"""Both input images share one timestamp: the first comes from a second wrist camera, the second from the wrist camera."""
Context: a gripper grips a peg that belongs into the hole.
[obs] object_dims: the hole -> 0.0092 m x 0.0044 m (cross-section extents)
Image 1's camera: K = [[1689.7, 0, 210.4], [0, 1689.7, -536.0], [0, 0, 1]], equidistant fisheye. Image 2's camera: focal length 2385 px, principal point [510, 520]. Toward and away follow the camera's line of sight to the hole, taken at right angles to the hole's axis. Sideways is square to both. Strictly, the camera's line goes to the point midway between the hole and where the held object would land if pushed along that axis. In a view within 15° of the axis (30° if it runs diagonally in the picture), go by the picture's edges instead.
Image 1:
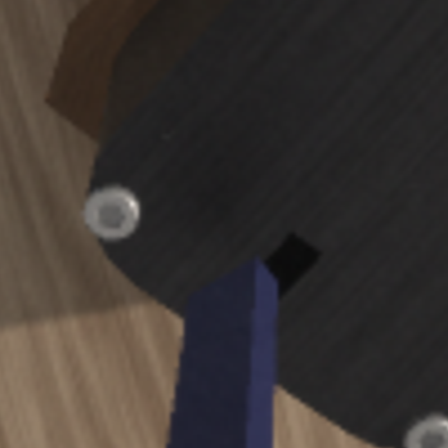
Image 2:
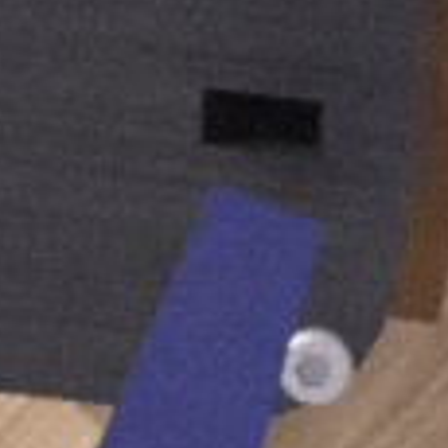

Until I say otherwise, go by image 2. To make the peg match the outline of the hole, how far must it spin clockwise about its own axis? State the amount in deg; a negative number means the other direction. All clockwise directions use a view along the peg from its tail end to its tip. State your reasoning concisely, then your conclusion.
Across its tip, its midline runs from [205, 204] to [314, 247]
Matched to the hole, that would run from [202, 219] to [317, 231]
So it's rolled about 16° clockwise
Answer: -16
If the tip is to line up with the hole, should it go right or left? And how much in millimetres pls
3.7 mm left
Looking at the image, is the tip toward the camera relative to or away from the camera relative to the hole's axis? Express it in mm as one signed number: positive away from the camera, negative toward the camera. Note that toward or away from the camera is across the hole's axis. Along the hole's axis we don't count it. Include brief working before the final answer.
Image 2: tip at [260, 225], hole at [261, 123]
Image 1: tip at [232, 289], hole at [280, 272]
Let g be the gap along the axis, d the offset away from image 2's camera, and s the offset to the right in image 2
s ≈ 3.7 mm
In image 2 it looks 6.3 mm out along the axis: 0.25 g + 0.97 d - 0.04 s = 6.3
In image 1 it looks 1.4 mm out along the axis: 0.42 g - 0.85 d + 0.32 s = 1.4
Solving: g = 9.2 mm, d = 4.3 mm
Answer: 4.3
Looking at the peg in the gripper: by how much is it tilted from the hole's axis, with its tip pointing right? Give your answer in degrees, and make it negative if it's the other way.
-3
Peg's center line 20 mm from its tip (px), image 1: [224, 380]
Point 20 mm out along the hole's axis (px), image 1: [287, 354]
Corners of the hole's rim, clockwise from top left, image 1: [292, 231], [323, 254], [268, 312], [237, 289]
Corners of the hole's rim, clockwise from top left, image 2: [202, 87], [323, 101], [318, 158], [199, 144]
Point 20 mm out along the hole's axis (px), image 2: [221, 186]
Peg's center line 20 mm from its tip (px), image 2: [228, 313]
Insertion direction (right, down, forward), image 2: [0.04, -0.37, 0.93]
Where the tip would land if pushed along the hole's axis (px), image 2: [276, 195]
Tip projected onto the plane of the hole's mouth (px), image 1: [232, 254]
